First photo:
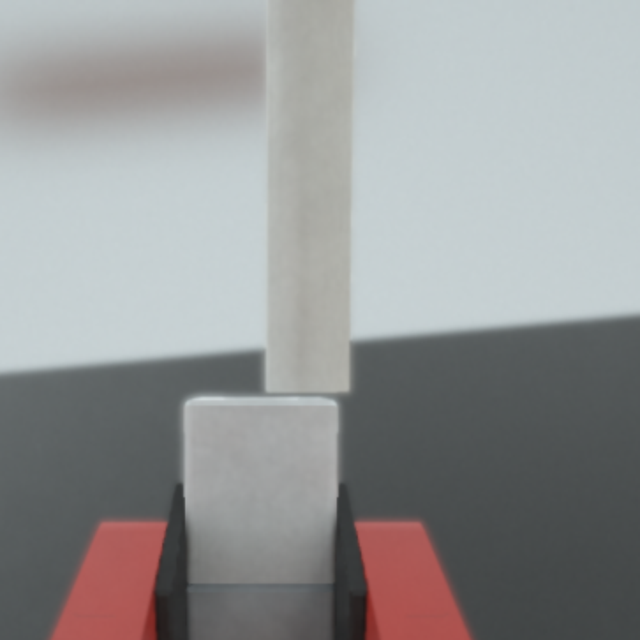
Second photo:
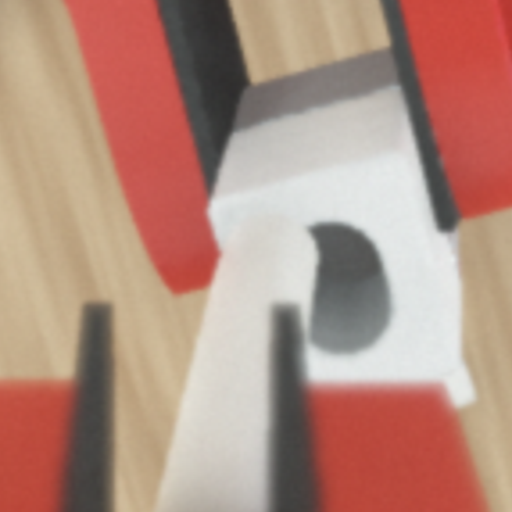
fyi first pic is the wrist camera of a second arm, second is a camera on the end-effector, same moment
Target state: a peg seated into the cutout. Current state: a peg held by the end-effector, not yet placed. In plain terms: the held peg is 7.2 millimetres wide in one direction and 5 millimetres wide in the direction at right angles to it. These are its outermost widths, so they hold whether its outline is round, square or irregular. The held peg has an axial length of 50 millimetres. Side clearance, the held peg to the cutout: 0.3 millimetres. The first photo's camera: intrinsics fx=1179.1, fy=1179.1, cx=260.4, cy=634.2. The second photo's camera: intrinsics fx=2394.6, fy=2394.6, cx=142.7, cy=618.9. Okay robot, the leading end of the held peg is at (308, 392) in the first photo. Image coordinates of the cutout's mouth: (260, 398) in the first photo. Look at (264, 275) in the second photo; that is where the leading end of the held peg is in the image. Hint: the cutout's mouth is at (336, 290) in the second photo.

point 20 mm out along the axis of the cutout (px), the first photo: (260, 112)
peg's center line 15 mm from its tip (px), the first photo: (309, 175)
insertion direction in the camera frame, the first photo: [0.00, 0.98, 0.21]
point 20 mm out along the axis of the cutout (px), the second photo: (319, 435)
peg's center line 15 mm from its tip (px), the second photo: (243, 379)
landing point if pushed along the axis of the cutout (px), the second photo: (264, 273)
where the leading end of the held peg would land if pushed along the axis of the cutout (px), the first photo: (308, 398)
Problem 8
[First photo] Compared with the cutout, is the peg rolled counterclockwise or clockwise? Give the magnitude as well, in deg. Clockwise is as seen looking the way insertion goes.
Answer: 33° clockwise
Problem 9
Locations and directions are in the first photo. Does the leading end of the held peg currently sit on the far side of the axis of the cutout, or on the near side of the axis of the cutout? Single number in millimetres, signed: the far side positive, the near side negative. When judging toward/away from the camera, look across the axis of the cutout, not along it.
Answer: -1.9
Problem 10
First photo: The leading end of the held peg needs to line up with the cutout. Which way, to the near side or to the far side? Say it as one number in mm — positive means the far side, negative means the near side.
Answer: 1.9
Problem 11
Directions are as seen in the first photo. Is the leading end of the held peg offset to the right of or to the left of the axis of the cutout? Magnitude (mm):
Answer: 3.5 mm right
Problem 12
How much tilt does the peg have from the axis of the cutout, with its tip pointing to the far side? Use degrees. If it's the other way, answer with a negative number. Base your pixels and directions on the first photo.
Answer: 0
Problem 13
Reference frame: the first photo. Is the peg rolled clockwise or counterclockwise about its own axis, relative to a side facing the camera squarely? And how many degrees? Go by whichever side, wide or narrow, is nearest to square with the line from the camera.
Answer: 31° clockwise
